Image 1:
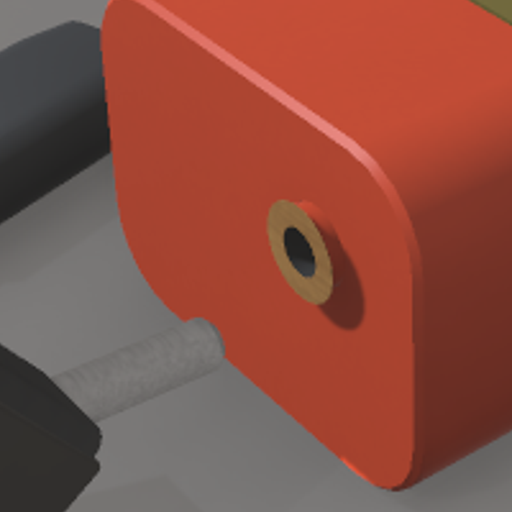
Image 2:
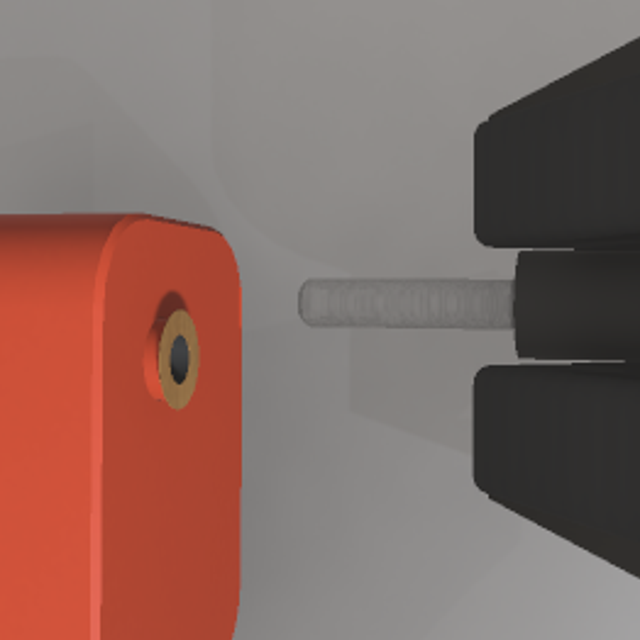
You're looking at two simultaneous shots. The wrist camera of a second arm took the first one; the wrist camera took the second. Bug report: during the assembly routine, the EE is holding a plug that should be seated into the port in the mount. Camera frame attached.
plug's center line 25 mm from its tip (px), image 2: (610, 305)
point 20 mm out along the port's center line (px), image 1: (60, 359)
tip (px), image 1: (214, 340)
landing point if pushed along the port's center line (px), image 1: (338, 283)
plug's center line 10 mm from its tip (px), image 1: (86, 394)
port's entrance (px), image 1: (299, 252)
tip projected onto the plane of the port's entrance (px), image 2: (180, 302)
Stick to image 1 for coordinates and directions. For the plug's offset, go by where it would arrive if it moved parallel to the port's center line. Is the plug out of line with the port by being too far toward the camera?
Yes
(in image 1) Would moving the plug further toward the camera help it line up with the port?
No
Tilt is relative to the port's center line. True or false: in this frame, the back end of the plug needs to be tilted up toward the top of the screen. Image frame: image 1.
False
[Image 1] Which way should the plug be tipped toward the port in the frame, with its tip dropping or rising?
rising
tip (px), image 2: (302, 302)
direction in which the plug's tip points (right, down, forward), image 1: [0.74, -0.29, 0.61]
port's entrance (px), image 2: (179, 359)
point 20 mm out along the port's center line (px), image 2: (413, 362)
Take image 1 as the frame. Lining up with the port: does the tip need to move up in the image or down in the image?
up
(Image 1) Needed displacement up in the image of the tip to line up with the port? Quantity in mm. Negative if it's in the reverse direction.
3
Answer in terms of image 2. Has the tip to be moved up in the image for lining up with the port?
no
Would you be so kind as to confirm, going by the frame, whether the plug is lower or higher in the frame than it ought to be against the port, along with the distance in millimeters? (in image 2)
Higher, 5 mm
